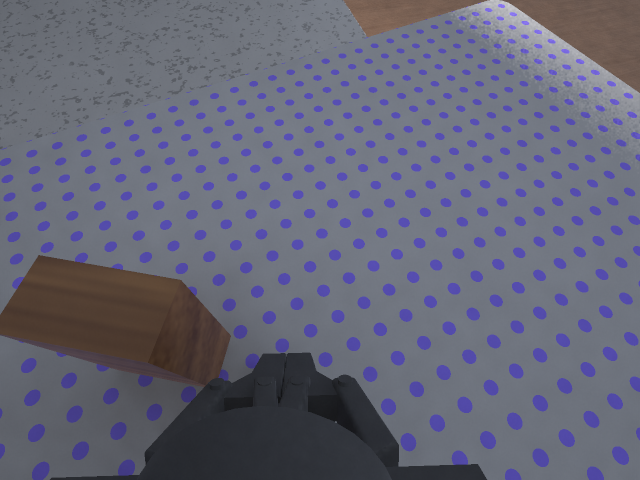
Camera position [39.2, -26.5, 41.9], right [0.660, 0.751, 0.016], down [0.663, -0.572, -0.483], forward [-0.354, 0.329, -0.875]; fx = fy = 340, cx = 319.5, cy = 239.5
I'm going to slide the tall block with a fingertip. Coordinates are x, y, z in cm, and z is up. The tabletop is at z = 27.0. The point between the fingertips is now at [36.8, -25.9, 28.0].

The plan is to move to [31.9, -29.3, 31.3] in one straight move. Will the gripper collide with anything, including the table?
Yes

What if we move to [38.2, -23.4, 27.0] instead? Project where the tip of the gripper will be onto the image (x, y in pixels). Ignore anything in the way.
[356, 352]

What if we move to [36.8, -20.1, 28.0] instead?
[389, 273]

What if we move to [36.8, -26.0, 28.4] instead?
[285, 363]

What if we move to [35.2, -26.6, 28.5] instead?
[245, 342]
